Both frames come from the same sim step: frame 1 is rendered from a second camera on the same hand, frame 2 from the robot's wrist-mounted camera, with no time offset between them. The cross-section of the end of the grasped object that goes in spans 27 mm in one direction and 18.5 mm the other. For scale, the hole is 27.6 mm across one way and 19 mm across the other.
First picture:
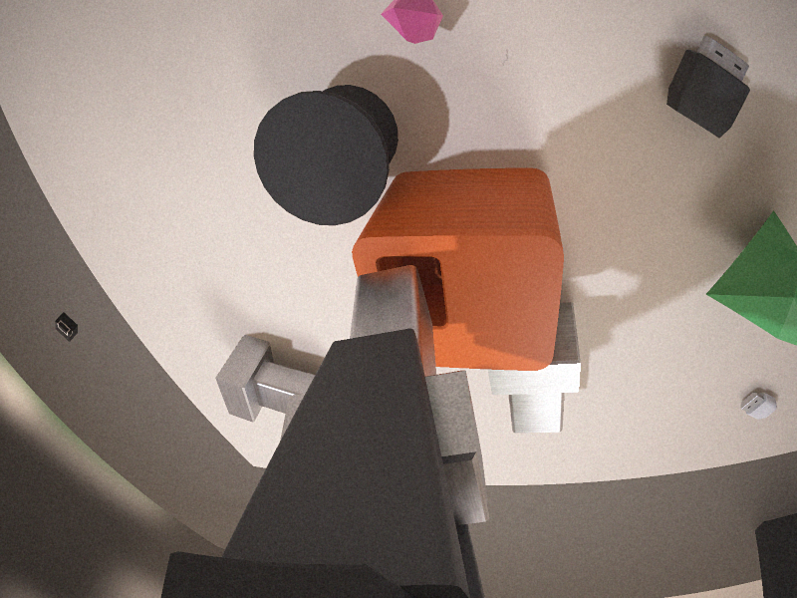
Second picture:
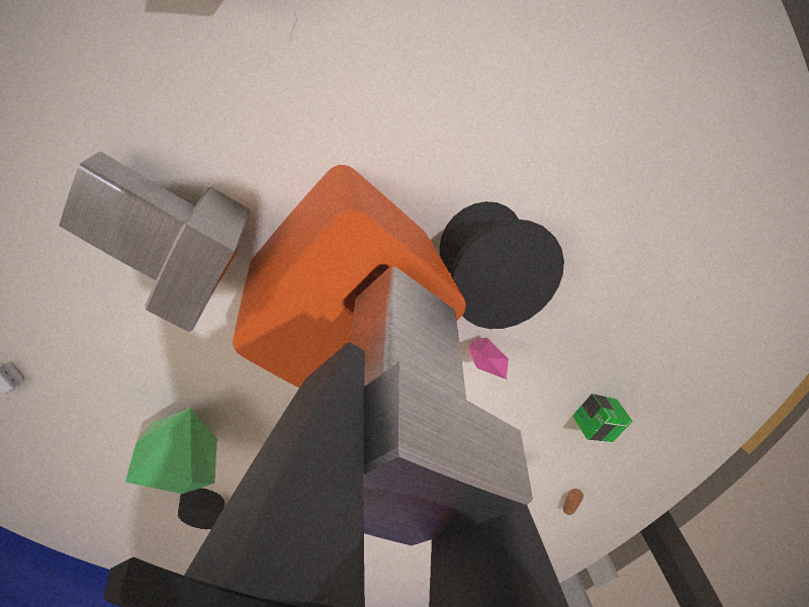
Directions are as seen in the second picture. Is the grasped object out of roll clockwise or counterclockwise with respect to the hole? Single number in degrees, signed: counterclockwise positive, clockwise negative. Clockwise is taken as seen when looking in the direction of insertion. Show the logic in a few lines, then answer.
Across its leading end, its midline runs from x=371, y=283 to x=437, y=328
Matched to the hole, that would run from x=373, y=281 to x=434, y=329
So it's rolled about 4° counterclockwise
Final answer: +4
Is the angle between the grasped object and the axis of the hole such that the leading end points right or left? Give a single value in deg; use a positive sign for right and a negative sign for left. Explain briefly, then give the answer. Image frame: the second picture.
Leading end at x=405, y=306
50 mm back along its center line: x=406, y=454
If it were straight, that would be at x=451, y=435
The difference has a component of 49.5 px left
At about 4.54 px/mm, that's 49.5 / 4.54 = 10.9 mm
Its back end leans asin(10.9 / 50) = 13° that way, so its leading end points right
Final answer: +13
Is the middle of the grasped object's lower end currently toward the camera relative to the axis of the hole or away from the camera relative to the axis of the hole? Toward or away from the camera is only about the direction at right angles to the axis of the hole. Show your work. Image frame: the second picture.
The second picture: leading end at x=405, y=306, hole at x=392, y=307
The first picture: leading end at x=396, y=303, hole at x=413, y=294
Let g be the gap along the axis, d the offset away from the second picture's camera, and s the offset to the right in the second picture
s ≈ 4.0 mm
In the second picture it looks 0.9 mm out along the axis: 0.58 g + 0.81 d - 0.02 s = 0.9
In the first picture it looks 4.3 mm out along the axis: 0.65 g - 0.75 d - 0.1 s = 4.3
Solving: g = 4.7 mm, d = -2.2 mm
Final answer: Toward
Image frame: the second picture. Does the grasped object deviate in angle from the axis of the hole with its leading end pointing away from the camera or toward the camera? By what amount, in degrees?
Toward, 4°
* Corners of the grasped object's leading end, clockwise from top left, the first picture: x=354, y=276, x=416, y=263, x=433, y=328, x=379, y=338
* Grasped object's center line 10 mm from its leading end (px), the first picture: x=396, y=326
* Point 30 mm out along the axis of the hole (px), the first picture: x=390, y=365
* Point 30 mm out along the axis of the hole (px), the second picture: x=412, y=371
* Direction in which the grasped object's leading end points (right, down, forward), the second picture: [0.00, -0.65, 0.76]
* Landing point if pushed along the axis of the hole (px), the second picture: x=402, y=298
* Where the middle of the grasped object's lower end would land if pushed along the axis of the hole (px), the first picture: x=399, y=294
